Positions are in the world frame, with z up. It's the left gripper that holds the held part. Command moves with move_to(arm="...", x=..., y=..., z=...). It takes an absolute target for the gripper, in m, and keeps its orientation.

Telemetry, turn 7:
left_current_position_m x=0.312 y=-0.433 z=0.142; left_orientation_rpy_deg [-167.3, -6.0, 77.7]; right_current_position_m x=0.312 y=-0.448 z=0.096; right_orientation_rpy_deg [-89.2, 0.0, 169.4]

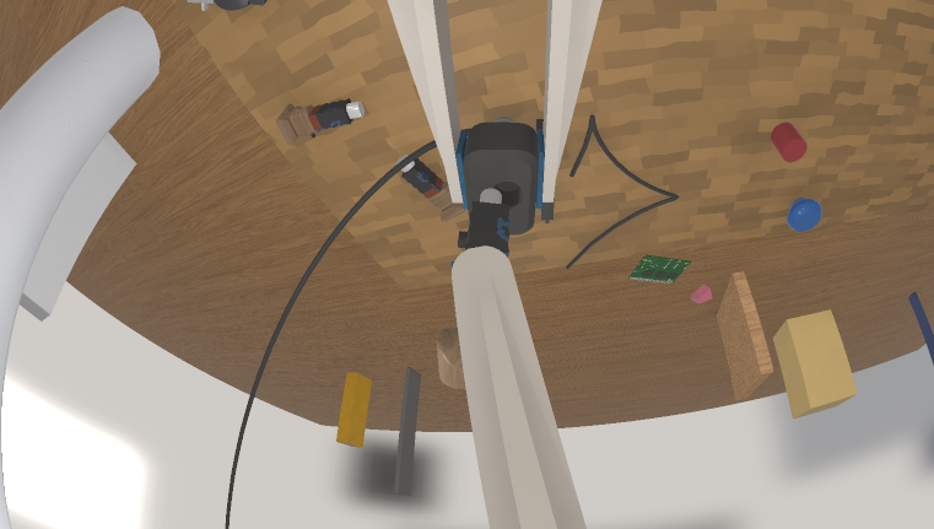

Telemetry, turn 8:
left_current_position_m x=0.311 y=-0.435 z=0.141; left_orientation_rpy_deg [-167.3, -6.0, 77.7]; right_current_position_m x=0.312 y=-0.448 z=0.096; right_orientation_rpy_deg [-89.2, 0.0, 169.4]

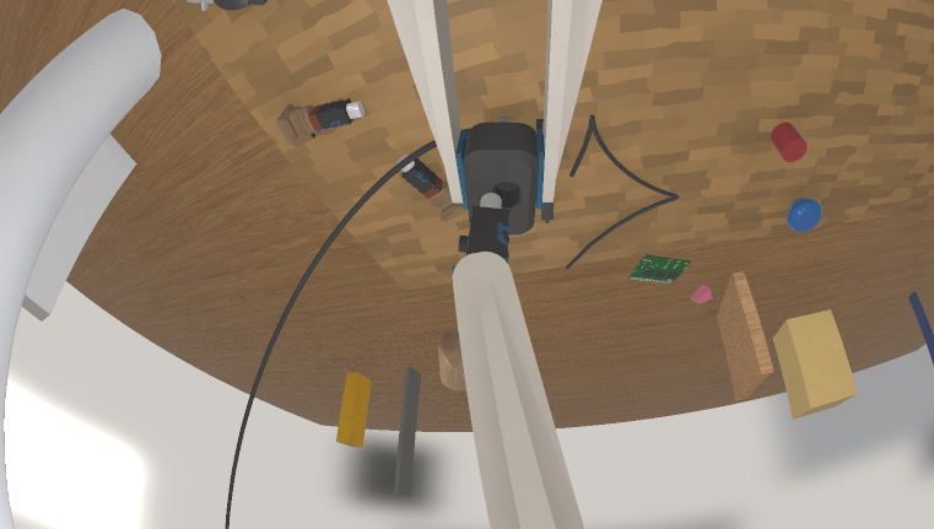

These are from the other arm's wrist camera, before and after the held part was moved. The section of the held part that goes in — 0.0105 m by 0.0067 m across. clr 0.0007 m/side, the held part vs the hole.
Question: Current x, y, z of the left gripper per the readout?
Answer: x=0.311 y=-0.435 z=0.141
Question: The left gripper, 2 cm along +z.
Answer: move_to(arm="left", x=0.311, y=-0.435, z=0.161)
